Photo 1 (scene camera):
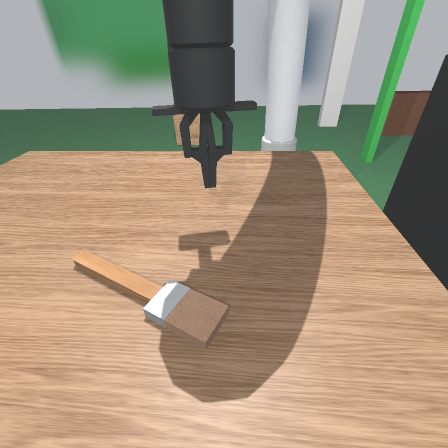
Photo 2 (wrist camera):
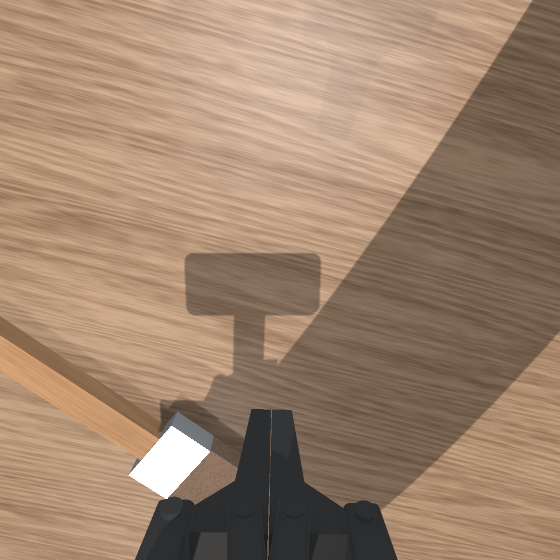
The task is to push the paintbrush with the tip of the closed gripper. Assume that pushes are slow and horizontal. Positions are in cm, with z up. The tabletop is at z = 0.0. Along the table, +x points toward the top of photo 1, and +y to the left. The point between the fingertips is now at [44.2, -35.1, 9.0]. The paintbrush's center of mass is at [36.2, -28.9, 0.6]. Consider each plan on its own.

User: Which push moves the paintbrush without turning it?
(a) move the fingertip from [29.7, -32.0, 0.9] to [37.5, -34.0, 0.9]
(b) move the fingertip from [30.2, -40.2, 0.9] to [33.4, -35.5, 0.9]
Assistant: (b)

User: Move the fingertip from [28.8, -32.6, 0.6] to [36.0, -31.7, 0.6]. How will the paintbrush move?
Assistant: It slides, and turns counterclockwise by about 20° (seen from above).

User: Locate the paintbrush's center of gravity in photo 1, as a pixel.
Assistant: [151, 293]

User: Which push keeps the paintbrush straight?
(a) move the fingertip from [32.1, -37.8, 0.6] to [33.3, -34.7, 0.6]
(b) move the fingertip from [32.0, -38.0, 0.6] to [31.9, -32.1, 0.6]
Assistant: (a)

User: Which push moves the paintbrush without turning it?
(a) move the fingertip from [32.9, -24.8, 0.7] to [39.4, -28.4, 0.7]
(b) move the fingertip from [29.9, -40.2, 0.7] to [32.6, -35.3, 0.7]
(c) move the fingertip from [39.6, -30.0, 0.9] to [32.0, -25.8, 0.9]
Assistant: (b)

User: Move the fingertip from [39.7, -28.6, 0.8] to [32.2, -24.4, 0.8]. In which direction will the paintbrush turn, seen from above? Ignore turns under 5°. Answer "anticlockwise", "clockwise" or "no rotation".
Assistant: anticlockwise

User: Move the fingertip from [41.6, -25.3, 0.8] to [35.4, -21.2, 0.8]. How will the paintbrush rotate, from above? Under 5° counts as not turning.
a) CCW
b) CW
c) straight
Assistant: a

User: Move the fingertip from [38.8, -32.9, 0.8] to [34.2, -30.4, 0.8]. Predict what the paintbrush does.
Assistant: It slides, and turns clockwise by about 20° (seen from above).

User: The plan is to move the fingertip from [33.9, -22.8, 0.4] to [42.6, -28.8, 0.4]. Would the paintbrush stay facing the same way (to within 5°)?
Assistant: No.

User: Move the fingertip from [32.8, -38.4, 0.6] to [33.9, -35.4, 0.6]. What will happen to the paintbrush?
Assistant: It slides along with almost no turn.

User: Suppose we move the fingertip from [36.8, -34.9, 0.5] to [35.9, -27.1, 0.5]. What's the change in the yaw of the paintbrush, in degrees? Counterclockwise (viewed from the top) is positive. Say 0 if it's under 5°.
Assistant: -9

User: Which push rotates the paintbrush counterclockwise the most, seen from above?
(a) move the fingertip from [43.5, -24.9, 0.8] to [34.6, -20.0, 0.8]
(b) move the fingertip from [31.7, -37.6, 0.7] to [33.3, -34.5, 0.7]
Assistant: (a)
